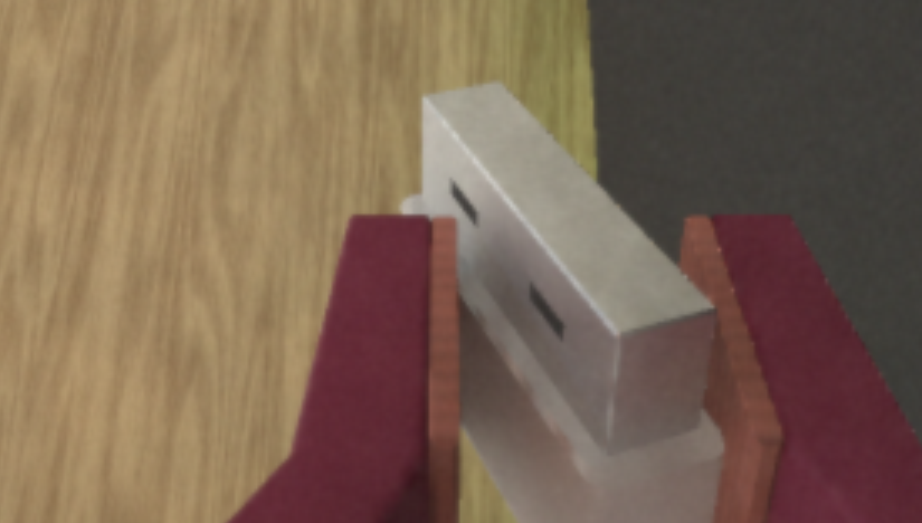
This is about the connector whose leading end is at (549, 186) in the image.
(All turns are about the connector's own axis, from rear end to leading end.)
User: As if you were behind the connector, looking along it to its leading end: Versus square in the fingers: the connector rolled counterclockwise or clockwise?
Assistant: clockwise
